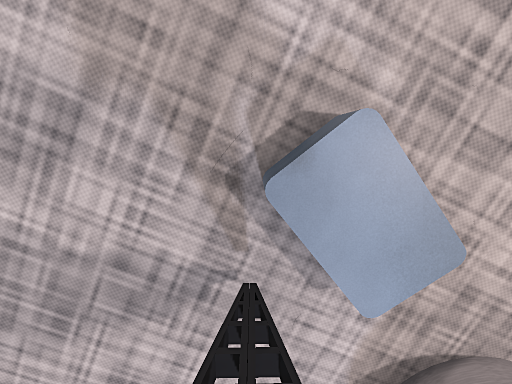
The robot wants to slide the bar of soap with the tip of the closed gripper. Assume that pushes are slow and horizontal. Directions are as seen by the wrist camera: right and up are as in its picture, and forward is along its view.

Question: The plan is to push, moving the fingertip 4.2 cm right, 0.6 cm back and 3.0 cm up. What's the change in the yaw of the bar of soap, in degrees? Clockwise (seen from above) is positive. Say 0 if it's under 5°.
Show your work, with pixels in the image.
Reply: The push goes from (249, 287) to (330, 234).
In the image, it goes mostly right.
The center of mass is at (356, 215).
The push's line passes through the center of mass.
Pushing right, through the center of mass, slides it with almost no turn.
Answer: 0

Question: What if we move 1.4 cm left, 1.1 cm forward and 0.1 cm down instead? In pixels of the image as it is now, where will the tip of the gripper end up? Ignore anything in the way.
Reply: (226, 281)

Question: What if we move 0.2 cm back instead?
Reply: (249, 289)

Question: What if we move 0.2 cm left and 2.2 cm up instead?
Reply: (246, 246)

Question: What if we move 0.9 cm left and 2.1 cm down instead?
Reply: (233, 326)

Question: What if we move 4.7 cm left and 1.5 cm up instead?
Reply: (163, 259)
